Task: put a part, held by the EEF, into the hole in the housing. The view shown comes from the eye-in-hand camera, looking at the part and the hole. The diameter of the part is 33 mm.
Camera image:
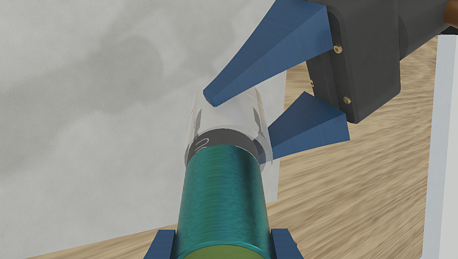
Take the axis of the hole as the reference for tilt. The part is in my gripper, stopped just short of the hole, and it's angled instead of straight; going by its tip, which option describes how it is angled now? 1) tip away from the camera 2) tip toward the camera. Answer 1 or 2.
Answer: 1

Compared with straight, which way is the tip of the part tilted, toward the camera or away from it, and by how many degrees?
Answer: Away from the camera, 3°

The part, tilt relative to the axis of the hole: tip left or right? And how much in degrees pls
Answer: 0°

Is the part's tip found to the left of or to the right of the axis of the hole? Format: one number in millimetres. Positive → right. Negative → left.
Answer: -3

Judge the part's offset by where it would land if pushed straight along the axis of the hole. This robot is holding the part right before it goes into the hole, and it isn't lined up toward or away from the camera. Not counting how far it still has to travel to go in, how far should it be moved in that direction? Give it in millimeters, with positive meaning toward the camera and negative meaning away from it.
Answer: -3 mm

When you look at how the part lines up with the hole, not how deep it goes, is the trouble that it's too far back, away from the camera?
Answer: No

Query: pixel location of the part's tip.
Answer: (223, 157)

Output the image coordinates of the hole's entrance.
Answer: (228, 161)

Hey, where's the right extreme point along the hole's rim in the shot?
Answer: (265, 160)

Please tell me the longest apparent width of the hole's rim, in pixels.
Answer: 74 px

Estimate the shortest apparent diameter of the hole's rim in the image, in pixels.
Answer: 57 px

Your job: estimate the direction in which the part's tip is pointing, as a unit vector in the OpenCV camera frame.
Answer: [-0.02, -0.54, 0.84]

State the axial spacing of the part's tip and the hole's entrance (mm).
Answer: 1 mm

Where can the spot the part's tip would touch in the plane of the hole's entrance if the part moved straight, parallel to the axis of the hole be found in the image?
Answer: (223, 156)
